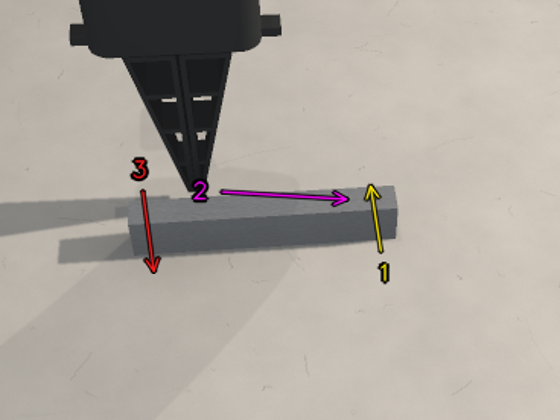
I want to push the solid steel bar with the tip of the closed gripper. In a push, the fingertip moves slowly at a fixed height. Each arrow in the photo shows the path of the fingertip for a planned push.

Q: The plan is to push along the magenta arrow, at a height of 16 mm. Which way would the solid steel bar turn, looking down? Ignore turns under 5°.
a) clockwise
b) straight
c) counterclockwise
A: b
